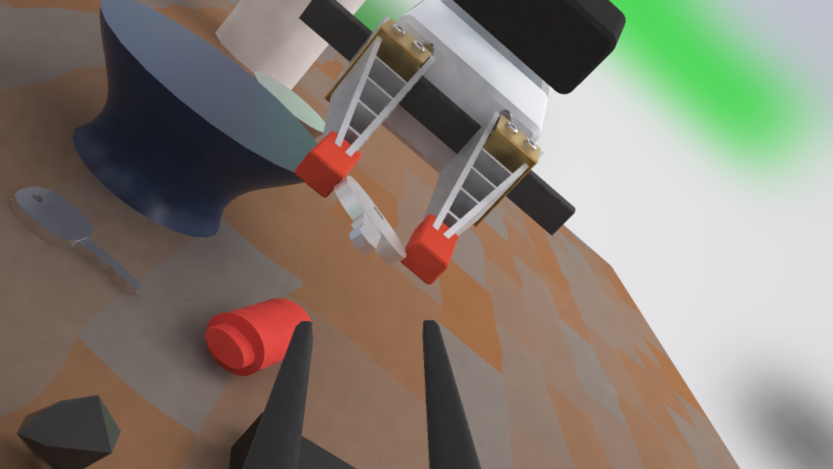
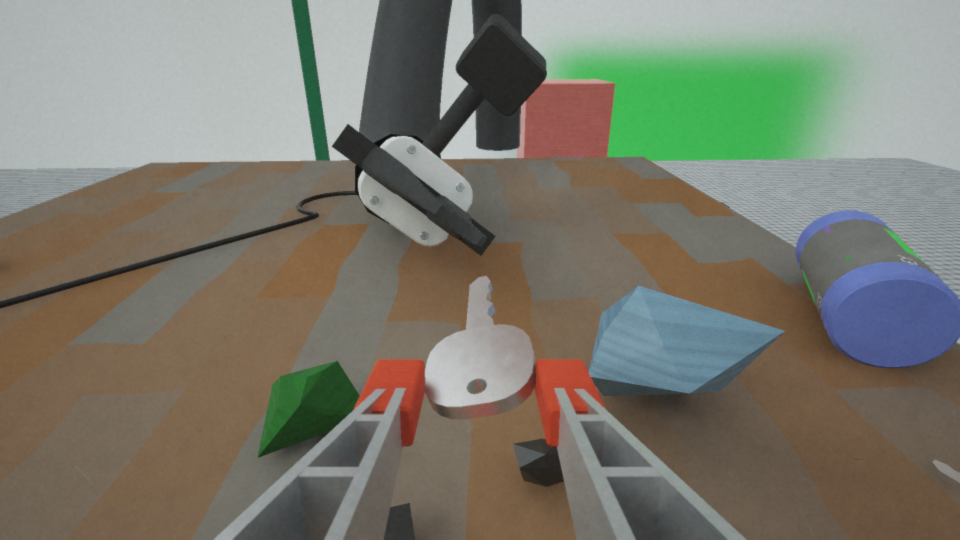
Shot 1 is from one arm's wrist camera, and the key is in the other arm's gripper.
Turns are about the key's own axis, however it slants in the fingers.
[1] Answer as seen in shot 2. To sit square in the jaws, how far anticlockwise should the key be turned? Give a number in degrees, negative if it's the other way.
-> -14
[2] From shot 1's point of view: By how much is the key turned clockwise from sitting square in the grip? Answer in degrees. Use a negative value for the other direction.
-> 14
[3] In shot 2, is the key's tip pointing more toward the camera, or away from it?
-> away
